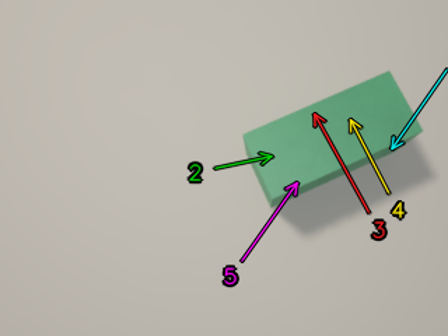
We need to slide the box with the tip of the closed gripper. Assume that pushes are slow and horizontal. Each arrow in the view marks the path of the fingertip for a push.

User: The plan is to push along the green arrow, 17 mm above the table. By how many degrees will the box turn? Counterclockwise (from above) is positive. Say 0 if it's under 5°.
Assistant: 0
